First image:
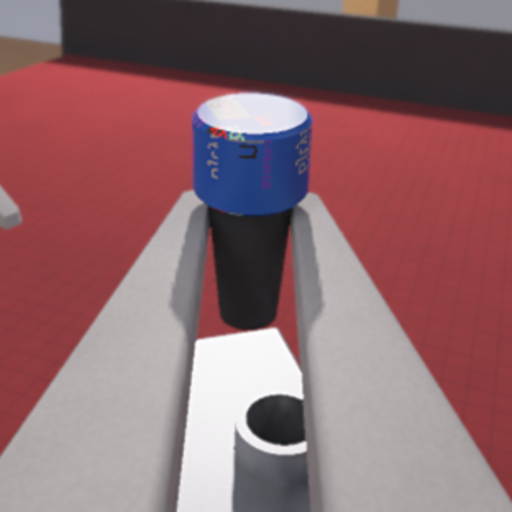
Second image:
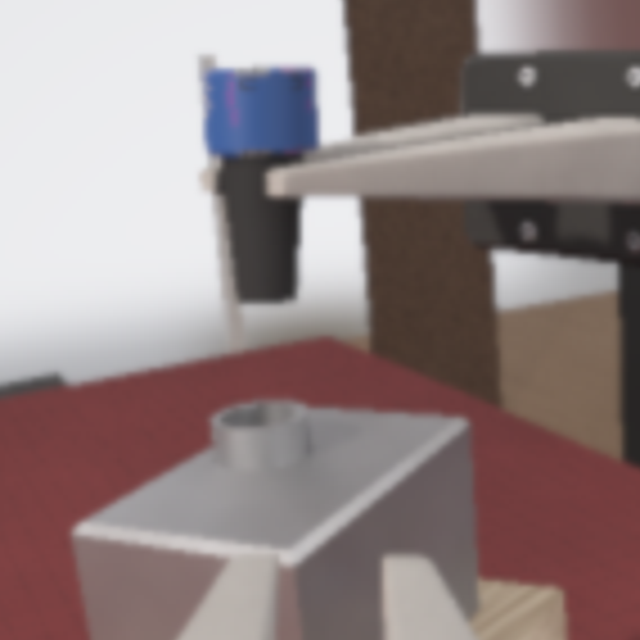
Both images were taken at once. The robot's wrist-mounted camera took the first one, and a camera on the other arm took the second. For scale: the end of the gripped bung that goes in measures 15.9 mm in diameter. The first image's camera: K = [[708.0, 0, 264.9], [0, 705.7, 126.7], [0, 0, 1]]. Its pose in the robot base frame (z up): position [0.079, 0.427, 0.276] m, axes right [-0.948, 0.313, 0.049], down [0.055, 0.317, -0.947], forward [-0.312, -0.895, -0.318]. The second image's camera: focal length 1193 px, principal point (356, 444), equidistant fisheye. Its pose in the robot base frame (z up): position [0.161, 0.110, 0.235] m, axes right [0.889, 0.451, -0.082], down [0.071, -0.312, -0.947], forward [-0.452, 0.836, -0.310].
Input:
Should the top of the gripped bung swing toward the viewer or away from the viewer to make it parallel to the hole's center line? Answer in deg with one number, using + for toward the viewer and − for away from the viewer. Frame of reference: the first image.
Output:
-4
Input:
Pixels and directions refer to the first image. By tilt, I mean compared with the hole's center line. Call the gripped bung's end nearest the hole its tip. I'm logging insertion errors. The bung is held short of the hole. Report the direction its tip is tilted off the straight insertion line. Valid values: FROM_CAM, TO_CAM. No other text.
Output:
FROM_CAM
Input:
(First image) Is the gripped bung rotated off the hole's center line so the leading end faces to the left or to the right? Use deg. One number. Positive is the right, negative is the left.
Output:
1
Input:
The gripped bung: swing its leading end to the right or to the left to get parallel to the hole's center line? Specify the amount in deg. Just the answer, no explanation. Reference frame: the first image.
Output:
left, 1 degree
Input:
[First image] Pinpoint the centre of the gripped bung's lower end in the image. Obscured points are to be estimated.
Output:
(248, 312)
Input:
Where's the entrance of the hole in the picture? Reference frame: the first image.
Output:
(281, 418)
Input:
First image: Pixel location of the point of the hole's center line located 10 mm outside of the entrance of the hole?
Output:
(284, 380)
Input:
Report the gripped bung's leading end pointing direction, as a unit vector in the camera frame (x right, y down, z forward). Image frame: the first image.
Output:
[-0.03, 0.93, 0.38]
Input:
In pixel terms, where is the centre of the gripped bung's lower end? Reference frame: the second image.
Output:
(267, 299)
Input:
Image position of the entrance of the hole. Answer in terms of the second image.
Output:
(259, 415)
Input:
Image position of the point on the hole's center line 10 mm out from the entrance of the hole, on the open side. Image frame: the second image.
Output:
(254, 368)
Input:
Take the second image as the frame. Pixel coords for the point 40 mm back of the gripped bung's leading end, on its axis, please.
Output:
(260, 93)
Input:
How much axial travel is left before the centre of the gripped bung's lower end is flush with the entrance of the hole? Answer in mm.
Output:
25 mm
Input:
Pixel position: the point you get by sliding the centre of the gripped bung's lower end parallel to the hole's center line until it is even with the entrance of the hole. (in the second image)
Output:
(280, 423)
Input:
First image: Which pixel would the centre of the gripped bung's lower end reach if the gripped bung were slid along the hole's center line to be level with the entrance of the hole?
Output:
(243, 411)
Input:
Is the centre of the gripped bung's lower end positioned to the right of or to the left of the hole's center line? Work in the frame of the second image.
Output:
right
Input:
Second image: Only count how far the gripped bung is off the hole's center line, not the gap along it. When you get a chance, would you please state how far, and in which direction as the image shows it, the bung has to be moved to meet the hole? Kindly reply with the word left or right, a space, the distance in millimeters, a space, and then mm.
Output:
left 4 mm
